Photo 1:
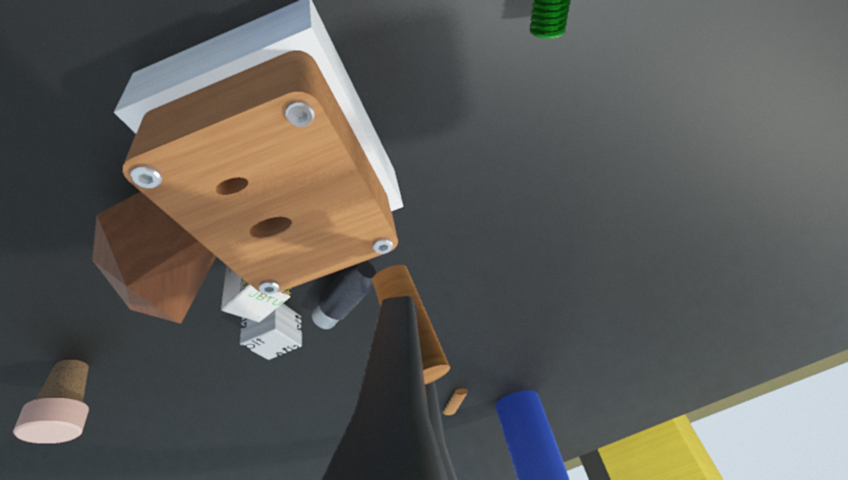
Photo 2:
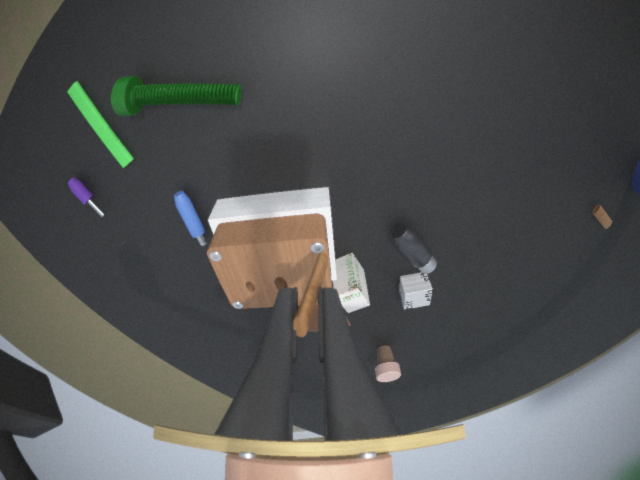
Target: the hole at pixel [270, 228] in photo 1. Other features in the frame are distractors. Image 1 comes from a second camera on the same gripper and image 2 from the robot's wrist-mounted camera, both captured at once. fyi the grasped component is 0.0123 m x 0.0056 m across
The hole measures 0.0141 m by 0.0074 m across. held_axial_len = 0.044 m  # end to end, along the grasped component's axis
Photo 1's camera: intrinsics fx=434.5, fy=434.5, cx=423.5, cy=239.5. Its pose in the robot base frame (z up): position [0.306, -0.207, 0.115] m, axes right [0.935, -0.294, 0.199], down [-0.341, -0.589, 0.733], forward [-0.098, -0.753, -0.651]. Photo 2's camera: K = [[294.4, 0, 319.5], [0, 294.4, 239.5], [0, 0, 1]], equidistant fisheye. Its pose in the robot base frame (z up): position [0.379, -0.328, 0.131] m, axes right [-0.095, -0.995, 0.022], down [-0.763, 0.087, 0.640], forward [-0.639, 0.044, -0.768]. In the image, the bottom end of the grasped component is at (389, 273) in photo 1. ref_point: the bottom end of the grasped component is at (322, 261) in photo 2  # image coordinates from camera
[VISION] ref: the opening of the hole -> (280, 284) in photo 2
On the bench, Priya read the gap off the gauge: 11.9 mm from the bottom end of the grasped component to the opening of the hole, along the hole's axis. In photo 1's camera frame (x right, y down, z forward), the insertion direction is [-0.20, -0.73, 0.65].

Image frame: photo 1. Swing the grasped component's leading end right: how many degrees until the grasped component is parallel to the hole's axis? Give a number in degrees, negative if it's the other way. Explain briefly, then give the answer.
Leading end at (389, 273)
30 mm back along its center line: (412, 336)
If it were straight, that would be at (404, 353)
The difference has a component of 7.1 px right
At about 3.43 px/mm, that's 7.1 / 3.43 = 2.1 mm
Its back end leans asin(2.1 / 30) = 4° that way, so its leading end points left
=> 4

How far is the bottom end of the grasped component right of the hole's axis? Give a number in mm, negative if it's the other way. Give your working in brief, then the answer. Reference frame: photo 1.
Leading end at (389, 273), hole at (270, 228)
Gap along the axis ≈ 11.9 mm
Pushed straight in, it lands at (384, 247)
Its miss has a component of 111.8 px right
Scale that way ≈ 3.04 px/mm
Offset = 111.8 / 3.04 = 36.8 mm
=> 36.8

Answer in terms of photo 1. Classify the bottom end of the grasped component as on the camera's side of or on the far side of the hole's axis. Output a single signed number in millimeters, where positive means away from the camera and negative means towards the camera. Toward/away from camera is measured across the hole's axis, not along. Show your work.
Photo 1: leading end at (389, 273), hole at (270, 228)
Photo 2: leading end at (322, 261), hole at (280, 284)
Let g be the gap along the axis, d the offset away from photo 1's camera, and s the offset to the right in photo 1
s ≈ 36.8 mm
In photo 1 it looks 13.6 mm out along the axis: 0.72 g + 0.69 d - 0.12 s = 13.6
In photo 2 it looks 19.5 mm across the axis (right is positive): 0.99 d + 0.16 s = 19.5
Solving: g = 11.8 mm, d = 13.7 mm
=> 13.7

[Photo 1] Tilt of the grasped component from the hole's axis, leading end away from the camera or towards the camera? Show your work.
If it were straight, the grasped component would be seen about 53° from end-on
It's seen about 39° from end-on
Its back end leans 53 - 39 = 14° towards the camera, so its leading end points away from the camera
=> away

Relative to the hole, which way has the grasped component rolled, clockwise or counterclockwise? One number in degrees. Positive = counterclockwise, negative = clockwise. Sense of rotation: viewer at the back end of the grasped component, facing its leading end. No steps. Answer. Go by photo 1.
-6

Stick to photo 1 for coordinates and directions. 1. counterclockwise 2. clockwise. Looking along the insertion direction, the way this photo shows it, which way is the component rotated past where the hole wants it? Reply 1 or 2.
2
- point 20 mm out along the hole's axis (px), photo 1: (268, 278)
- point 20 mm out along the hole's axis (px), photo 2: (278, 311)
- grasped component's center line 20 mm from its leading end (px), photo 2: (313, 287)
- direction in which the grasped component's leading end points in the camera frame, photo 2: [0.20, -0.51, 0.84]
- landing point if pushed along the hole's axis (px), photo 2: (321, 246)
